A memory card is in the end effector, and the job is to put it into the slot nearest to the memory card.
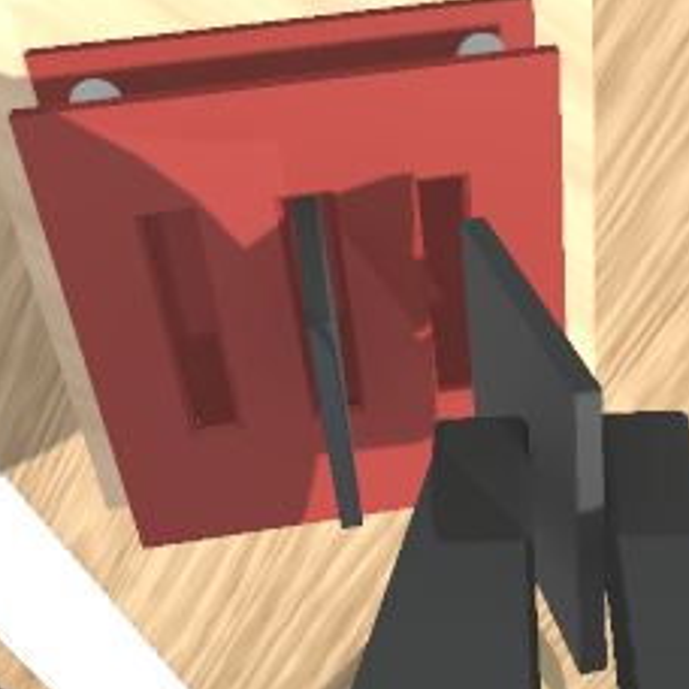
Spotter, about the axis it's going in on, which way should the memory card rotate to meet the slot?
Counterclockwise
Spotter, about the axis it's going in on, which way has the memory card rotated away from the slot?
Clockwise
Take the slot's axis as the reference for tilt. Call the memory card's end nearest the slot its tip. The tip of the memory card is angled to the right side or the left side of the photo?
It is angled to the left side.
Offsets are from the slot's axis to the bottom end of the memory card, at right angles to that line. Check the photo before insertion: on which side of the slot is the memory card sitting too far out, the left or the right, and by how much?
The right, 2 mm
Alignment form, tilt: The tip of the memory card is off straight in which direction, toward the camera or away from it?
The tip is off straight by 8° away from the camera.
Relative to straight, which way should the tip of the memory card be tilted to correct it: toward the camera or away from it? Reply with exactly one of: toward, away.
toward
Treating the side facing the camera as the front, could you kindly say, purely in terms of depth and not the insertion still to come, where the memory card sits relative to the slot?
In front of it
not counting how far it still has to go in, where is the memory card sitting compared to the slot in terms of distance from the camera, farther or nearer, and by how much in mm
nearer, 6 mm
